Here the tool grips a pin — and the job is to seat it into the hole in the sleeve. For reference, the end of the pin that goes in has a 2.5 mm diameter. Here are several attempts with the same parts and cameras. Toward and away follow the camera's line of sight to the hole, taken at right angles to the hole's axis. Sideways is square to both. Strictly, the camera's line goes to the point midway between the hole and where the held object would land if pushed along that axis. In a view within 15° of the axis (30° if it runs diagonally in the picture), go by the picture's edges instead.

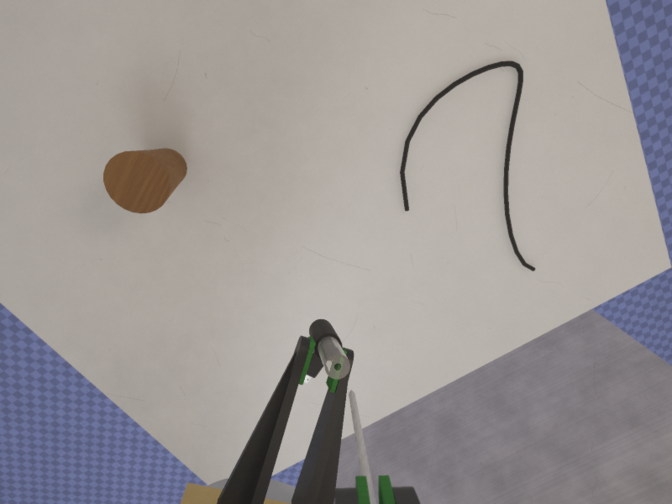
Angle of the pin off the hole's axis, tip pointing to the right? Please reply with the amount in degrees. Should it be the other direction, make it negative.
7

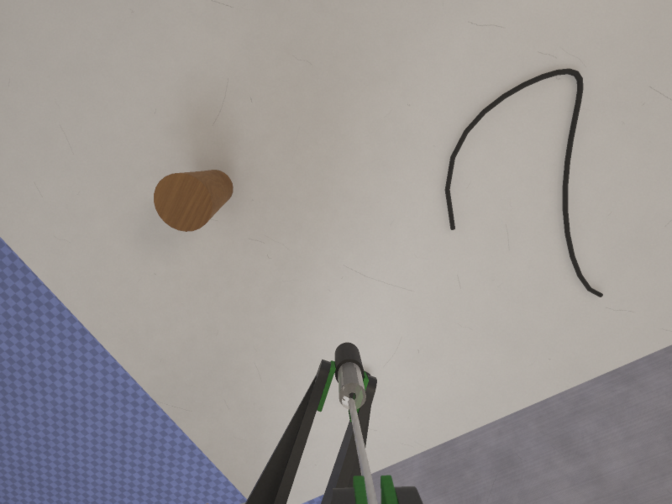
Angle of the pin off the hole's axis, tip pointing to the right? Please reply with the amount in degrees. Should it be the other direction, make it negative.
-2

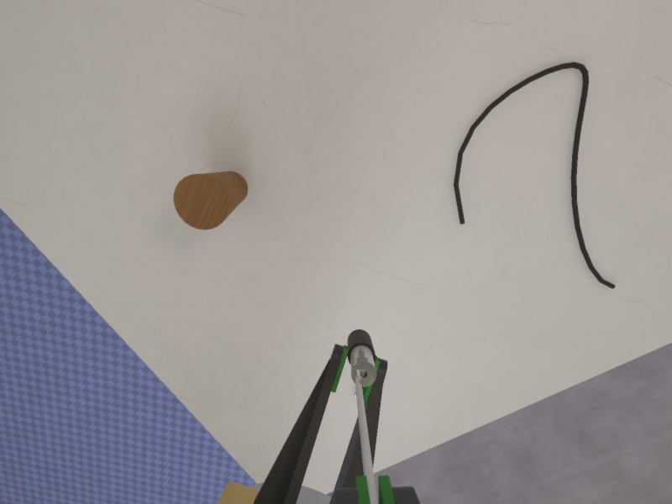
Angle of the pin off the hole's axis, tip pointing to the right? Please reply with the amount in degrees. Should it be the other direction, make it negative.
-1

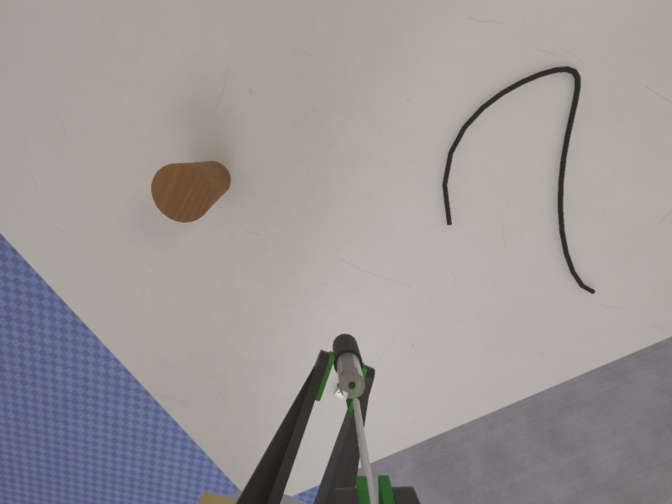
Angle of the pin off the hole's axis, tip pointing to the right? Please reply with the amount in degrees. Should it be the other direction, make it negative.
1

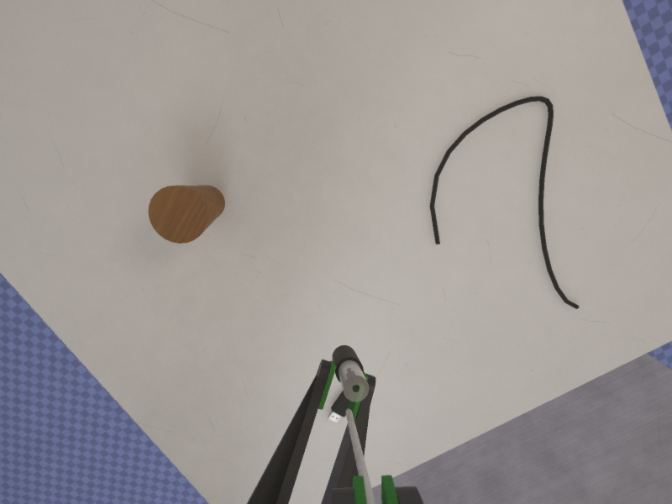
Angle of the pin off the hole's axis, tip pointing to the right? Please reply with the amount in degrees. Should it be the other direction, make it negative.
1

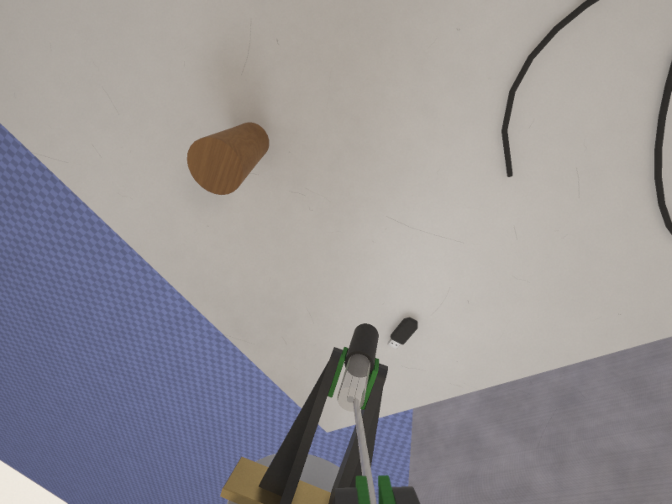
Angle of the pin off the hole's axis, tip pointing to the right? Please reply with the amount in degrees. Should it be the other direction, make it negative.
-8

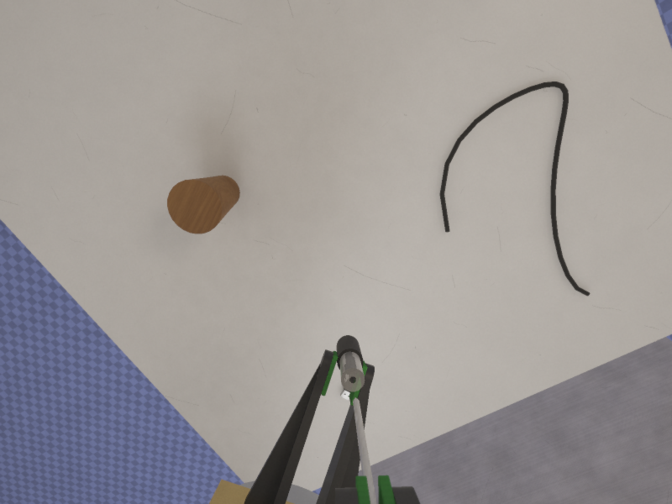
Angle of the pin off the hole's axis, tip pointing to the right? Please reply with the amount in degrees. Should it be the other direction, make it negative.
0

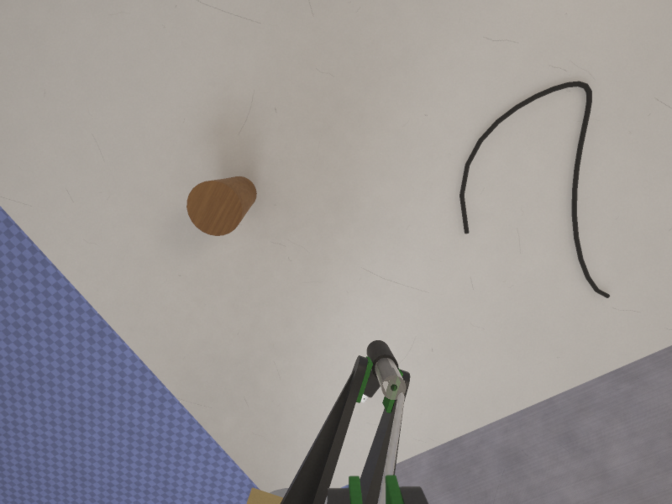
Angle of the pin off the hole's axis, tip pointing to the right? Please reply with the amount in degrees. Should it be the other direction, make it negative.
14
